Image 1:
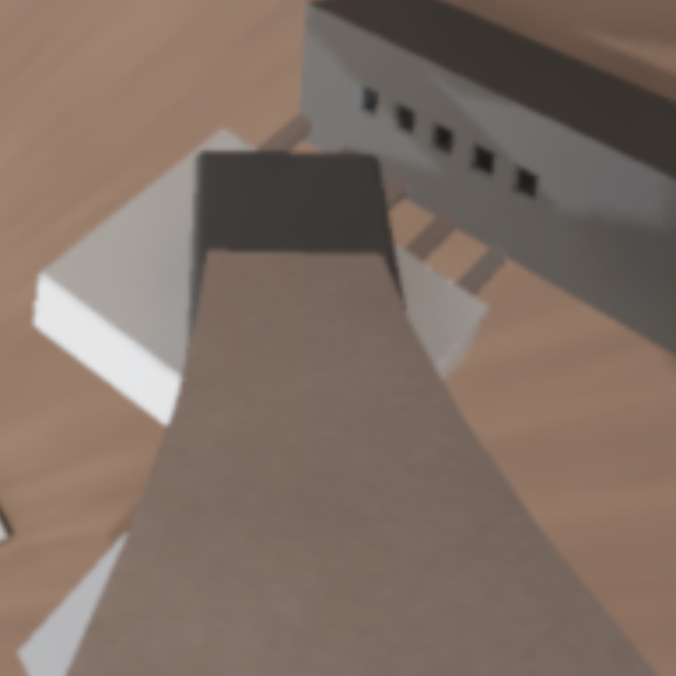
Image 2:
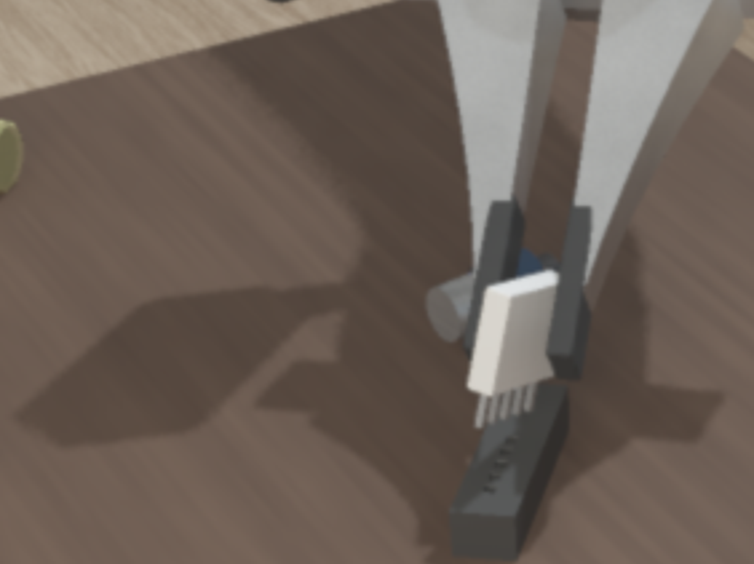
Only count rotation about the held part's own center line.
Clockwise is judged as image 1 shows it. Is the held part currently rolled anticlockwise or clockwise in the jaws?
clockwise
